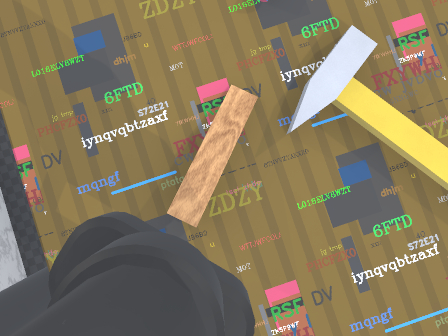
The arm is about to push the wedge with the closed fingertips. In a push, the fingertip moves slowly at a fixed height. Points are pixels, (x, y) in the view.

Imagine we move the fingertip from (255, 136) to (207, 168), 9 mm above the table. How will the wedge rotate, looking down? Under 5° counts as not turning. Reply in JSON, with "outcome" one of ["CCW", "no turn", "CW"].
{"outcome": "CCW"}
